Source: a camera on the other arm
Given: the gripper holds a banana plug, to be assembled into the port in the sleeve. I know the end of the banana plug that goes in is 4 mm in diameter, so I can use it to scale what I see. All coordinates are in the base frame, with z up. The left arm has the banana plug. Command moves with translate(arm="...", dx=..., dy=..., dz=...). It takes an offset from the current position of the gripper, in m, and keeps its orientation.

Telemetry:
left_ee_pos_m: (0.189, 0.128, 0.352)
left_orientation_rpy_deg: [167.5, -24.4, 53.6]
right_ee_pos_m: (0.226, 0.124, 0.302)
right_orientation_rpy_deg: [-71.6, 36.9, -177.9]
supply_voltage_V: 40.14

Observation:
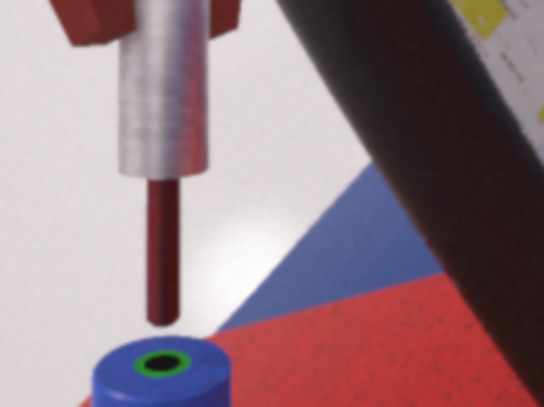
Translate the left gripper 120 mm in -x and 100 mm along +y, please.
translate(arm="left", dx=-0.120, dy=0.100, dz=0.000)
